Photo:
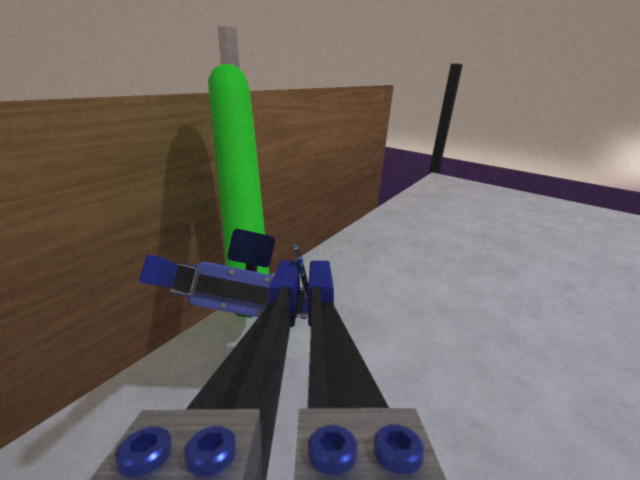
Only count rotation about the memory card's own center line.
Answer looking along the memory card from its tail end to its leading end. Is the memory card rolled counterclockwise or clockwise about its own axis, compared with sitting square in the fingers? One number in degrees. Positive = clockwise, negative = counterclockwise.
-12
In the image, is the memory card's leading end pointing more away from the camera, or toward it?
Away
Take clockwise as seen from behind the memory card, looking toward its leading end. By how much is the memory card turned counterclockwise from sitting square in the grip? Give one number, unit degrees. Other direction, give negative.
+12
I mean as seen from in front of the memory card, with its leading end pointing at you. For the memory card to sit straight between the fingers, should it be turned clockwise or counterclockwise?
Counterclockwise
